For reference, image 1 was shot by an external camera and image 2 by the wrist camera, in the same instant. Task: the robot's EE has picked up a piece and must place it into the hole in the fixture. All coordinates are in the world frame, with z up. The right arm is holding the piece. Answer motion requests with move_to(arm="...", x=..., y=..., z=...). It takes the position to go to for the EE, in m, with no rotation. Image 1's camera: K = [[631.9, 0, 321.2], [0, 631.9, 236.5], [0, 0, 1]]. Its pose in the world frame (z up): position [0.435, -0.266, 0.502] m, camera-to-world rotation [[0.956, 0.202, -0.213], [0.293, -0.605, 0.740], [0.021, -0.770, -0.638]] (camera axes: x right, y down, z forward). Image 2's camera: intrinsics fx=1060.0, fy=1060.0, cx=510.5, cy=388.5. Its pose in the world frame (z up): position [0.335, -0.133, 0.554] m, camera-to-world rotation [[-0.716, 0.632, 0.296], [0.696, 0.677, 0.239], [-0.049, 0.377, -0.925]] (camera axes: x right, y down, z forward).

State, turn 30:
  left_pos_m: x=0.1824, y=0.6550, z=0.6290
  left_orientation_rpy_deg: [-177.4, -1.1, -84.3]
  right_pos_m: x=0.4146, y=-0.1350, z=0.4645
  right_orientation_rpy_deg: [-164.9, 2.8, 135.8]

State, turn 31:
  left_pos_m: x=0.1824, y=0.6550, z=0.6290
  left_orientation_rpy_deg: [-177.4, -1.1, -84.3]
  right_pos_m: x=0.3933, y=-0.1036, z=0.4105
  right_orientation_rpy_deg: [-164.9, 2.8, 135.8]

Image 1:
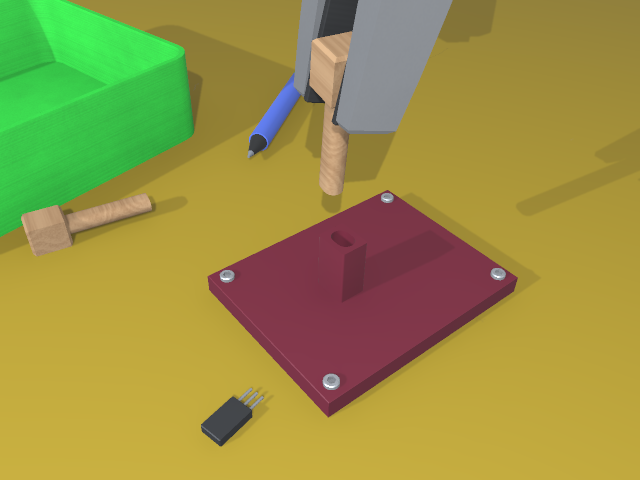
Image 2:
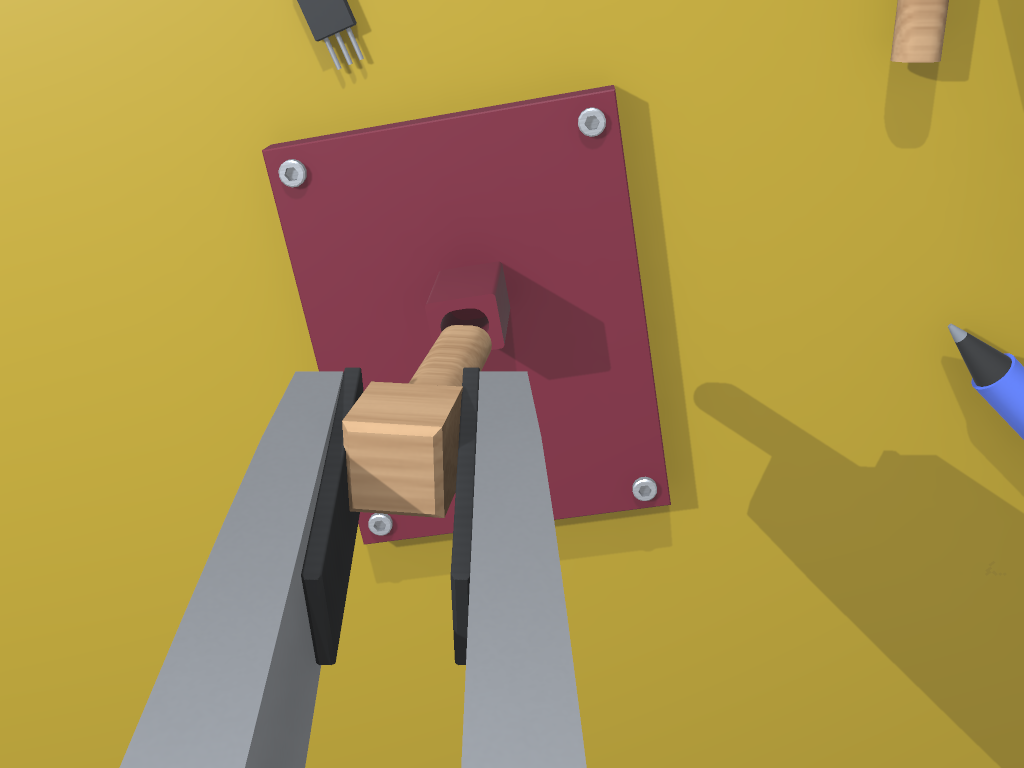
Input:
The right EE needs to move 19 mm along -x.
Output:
move_to(arm="right", x=0.3743, y=-0.1036, z=0.4105)
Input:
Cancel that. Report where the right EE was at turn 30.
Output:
x=0.4146, y=-0.1350, z=0.4645
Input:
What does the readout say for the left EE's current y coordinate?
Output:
0.6550 m
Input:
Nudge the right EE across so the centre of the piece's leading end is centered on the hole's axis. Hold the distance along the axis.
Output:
move_to(arm="right", x=0.3980, y=-0.1019, z=0.4105)
